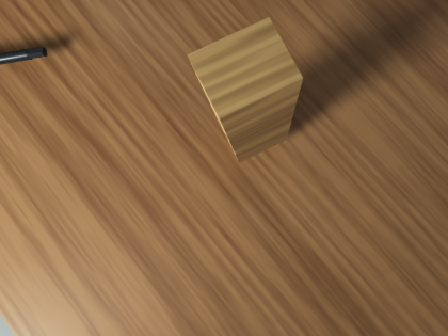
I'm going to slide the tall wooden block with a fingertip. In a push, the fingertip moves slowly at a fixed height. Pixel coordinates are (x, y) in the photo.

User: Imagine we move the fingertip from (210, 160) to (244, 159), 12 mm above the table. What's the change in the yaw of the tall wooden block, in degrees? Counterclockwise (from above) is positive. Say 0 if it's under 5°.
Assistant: 20
